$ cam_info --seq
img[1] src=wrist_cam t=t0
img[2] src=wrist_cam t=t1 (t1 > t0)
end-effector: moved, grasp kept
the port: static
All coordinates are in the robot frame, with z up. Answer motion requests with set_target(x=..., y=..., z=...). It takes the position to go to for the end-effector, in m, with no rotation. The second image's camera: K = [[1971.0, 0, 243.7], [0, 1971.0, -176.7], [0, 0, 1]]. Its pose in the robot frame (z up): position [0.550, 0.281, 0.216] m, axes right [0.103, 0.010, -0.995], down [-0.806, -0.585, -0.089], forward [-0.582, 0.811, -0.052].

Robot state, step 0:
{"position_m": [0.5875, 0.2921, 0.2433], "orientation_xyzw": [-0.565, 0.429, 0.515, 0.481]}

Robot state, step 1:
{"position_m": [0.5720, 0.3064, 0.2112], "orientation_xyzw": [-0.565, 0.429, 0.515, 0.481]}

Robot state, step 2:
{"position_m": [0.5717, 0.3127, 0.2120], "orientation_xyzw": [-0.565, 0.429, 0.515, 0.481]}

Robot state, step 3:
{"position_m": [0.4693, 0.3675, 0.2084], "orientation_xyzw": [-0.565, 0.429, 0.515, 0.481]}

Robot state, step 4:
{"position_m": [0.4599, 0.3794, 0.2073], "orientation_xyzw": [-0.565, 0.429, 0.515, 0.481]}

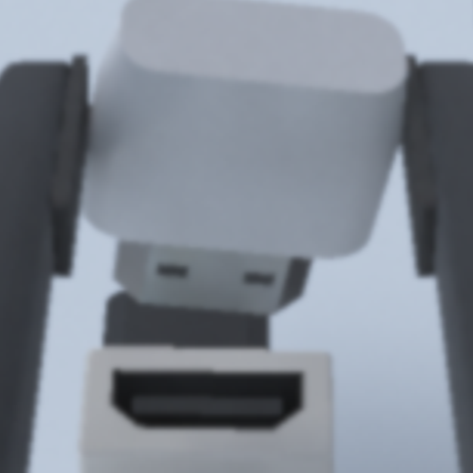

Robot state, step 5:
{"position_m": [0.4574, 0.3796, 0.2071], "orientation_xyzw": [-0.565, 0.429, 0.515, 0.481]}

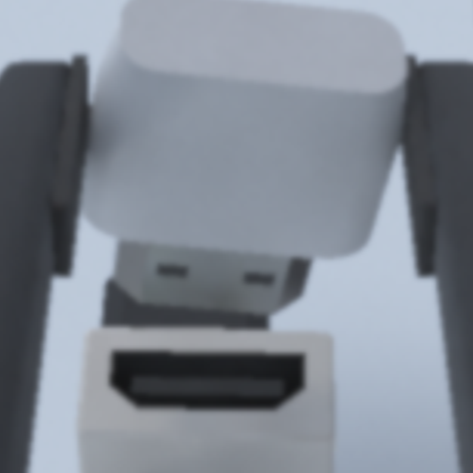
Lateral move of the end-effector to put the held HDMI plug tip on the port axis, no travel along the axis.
set_target(x=0.4572, y=0.3770, z=0.2071)
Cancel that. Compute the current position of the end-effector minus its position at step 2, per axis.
[-0.1143, 0.0669, -0.0049]
